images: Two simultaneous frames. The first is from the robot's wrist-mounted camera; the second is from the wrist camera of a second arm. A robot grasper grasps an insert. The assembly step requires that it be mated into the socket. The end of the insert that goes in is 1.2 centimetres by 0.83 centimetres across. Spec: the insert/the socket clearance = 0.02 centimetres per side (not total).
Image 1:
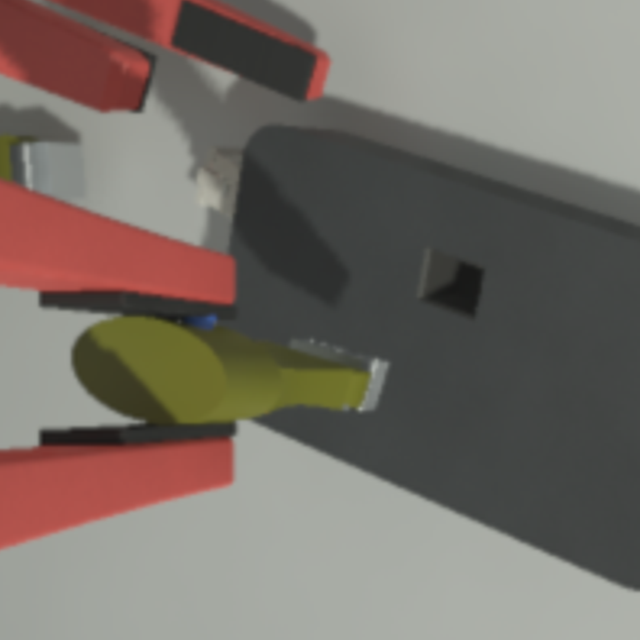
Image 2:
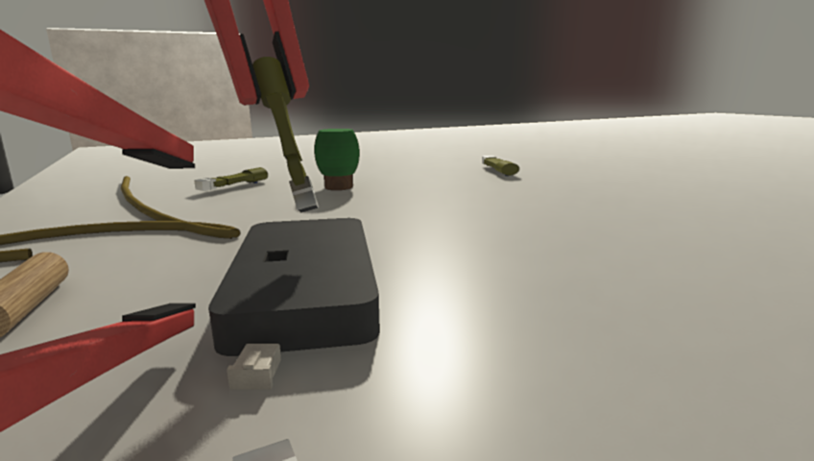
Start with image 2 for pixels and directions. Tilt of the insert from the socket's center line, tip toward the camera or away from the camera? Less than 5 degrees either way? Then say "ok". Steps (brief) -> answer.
If it were straight, the insert would be seen about 76° from end-on
It's seen about 98° from end-on
Its tail end leans 98 - 76 = 22° away from the camera, so its tip points toward the camera
Answer: Toward

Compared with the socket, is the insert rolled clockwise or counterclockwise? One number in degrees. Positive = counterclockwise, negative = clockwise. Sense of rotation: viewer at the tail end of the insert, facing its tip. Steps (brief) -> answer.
Across its tip, its midline runs from (299,211) to (317,206)
Matched to the socket, that would run from (299,211) to (317,206)
So it's rolled about 0°
Answer: 0

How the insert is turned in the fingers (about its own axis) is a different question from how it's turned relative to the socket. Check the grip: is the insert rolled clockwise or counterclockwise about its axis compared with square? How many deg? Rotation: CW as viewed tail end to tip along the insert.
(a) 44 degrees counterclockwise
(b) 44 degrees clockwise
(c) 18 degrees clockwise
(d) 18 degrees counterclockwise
c

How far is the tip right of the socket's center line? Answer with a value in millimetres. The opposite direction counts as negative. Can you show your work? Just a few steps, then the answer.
Tip at (308,208), socket at (276,255)
Gap along the axis ≈ 20.6 mm
Pushed straight in, it lands at (311,254)
Its miss has a component of 35.6 px right
Scale that way ≈ 2.34 px/mm
Offset = 35.6 / 2.34 = 15.2 mm
Answer: +15.2

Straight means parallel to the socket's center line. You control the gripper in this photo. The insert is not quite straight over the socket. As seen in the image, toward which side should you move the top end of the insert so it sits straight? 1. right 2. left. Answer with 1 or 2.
1

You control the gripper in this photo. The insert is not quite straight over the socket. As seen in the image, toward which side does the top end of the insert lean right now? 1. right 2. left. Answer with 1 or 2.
2
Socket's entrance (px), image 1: (450,283)
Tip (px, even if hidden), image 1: (348,375)
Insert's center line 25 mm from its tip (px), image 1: (287,373)
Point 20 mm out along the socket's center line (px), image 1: (369,288)
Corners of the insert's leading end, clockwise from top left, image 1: (323,342), (388,362), (374,407), (309,387)
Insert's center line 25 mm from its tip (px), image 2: (292,153)
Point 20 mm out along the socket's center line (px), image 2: (271,211)
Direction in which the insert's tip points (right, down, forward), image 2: [0.29, 0.96, -0.04]
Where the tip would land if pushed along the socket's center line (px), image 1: (432,363)
